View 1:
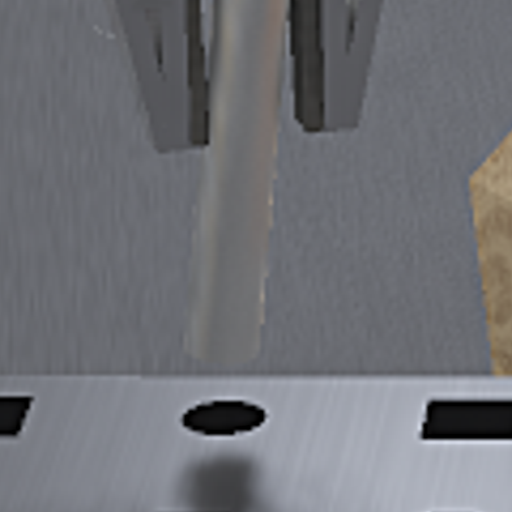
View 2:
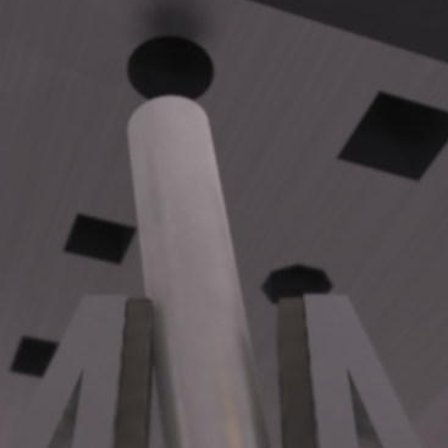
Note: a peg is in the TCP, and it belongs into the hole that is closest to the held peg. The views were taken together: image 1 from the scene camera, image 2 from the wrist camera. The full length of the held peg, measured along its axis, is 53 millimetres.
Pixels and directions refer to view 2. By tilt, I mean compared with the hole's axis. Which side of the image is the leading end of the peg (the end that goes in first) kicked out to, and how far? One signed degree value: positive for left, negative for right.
7.7°

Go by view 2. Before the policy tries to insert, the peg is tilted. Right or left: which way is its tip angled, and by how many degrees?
Left, 7.7 degrees

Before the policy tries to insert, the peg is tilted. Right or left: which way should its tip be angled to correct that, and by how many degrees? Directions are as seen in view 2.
Right, 7.7 degrees
